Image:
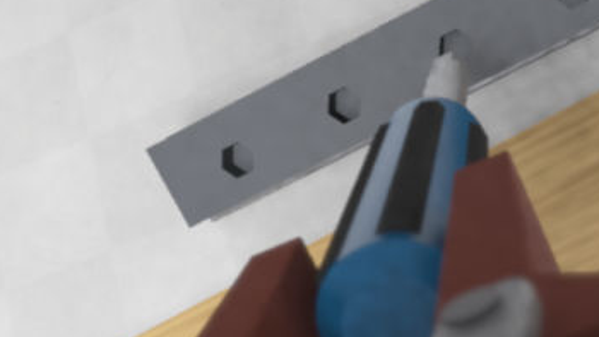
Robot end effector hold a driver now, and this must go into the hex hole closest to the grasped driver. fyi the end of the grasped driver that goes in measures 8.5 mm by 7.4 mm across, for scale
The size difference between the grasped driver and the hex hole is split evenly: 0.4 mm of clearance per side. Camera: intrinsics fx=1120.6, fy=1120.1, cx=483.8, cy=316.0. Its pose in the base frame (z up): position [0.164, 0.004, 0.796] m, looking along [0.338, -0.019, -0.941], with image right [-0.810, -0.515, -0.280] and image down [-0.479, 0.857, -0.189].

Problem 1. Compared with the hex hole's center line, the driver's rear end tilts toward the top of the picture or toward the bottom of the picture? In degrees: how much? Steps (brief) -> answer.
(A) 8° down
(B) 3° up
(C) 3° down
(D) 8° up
Tip at (450, 70)
50 mm back along its center line: (439, 124)
If it were straight, that would be at (420, 85)
The difference has a component of 39.4 px toward the bottom of the picture
At about 5.8 px/mm, that's 39.4 / 5.8 = 6.8 mm
Its rear end leans asin(6.8 / 50) = 8° that way, so its tip points toward the top of the picture
=> A
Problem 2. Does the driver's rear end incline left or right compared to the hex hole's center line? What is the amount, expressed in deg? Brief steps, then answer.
Tip at (450, 70)
50 mm back along its center line: (439, 124)
If it were straight, that would be at (420, 85)
The difference has a component of 18.0 px right
At about 5.68 px/mm, that's 18.0 / 5.68 = 3.2 mm
Its rear end leans asin(3.2 / 50) = 4° that way, so its tip points left
=> Right, 4°
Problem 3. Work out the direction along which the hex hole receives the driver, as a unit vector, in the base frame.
[0.39, -0.28, -0.88]
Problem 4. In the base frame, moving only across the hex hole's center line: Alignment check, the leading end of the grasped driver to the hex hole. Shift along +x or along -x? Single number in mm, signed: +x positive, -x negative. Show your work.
Move right ≈ -1.9 mm, along [-0.84, -0.49, -0.21]
Move toward the bottom of the picture ≈ -3.7 mm, along [-0.37, 0.82, -0.43]
x: -1.9 × -0.84 + -3.7 × -0.37 = 3.0 mm
=> 3.0
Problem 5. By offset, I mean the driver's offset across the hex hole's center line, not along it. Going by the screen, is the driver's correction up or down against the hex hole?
The correction is up on the screen.
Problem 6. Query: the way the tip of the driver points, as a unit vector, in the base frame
[0.49, -0.36, -0.79]
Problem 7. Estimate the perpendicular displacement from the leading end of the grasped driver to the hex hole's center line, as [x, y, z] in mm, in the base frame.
[2.9, -2.1, 2.0]
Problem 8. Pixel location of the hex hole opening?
(455, 48)
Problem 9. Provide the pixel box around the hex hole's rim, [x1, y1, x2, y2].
[438, 29, 473, 67]
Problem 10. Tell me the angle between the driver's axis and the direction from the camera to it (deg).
11°
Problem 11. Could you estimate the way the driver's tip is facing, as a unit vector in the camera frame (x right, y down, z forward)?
[0.01, -0.39, 0.92]
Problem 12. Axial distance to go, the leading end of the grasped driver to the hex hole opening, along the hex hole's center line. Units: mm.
Unclear from nearly end-on: about 14 to 43 mm. A look from the side would help.
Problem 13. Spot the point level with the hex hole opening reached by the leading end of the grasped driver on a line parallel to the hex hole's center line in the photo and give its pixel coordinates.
(463, 64)
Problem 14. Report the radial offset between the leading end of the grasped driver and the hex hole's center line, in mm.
4.1 mm
